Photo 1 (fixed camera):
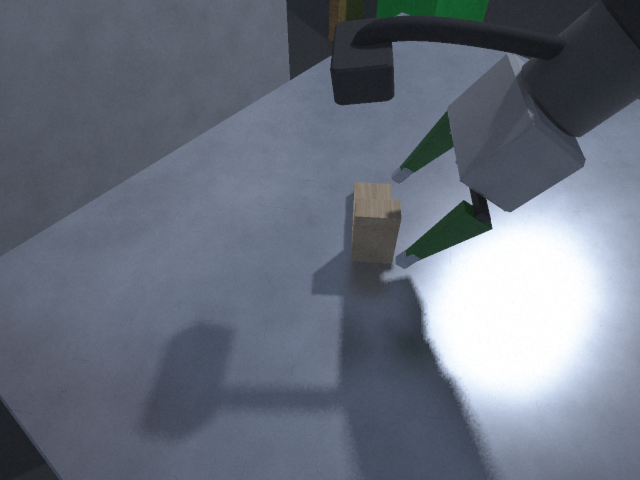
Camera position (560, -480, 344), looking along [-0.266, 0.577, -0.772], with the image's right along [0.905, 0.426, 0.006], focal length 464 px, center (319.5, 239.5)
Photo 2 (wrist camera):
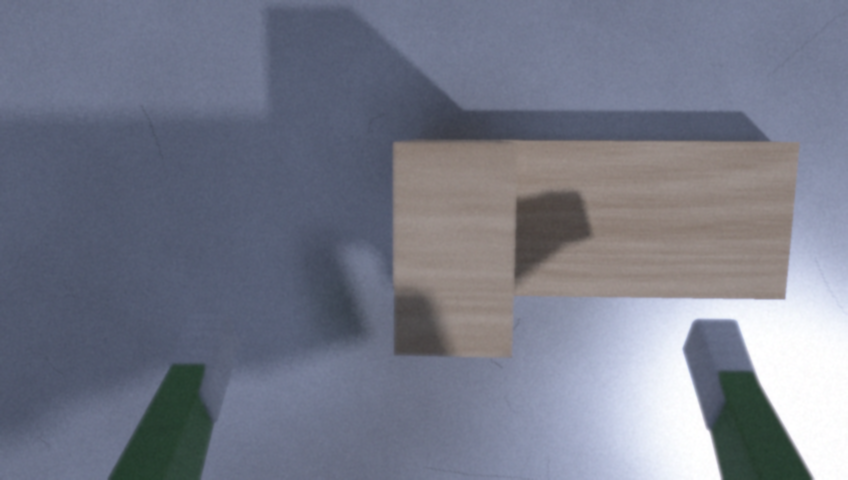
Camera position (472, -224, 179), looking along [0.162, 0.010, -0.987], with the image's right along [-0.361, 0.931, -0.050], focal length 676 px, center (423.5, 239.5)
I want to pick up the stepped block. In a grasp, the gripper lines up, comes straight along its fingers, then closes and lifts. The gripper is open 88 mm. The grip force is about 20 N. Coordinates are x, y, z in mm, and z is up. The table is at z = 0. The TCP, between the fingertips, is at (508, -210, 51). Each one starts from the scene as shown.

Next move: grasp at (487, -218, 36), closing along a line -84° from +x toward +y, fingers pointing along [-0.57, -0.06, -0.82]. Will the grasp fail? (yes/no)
no

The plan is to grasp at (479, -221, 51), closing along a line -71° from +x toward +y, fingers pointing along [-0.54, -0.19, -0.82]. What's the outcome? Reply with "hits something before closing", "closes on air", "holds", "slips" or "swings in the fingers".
holds

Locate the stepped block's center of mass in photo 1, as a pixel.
(373, 223)

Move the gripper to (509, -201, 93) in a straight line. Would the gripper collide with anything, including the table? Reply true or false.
false

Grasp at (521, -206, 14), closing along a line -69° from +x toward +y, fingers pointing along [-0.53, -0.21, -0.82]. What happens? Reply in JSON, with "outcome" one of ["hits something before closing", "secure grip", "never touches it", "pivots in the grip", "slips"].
{"outcome": "never touches it"}

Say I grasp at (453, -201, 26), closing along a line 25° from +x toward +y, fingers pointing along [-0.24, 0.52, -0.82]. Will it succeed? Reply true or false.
false

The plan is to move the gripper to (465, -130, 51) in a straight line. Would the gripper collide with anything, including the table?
Yes.

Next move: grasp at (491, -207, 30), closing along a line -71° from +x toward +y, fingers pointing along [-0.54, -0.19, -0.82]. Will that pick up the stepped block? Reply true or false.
true

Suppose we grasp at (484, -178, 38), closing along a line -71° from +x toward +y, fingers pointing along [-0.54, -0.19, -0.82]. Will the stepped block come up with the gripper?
No

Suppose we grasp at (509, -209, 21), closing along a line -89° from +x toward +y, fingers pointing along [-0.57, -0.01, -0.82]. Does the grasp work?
No.

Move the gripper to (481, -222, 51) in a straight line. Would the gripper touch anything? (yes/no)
no

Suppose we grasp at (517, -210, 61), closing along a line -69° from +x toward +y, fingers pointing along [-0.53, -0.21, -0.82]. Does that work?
No.

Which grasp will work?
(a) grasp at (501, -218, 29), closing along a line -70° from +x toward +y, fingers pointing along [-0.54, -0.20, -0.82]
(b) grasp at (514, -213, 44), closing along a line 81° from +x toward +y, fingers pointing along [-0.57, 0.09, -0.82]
(a)
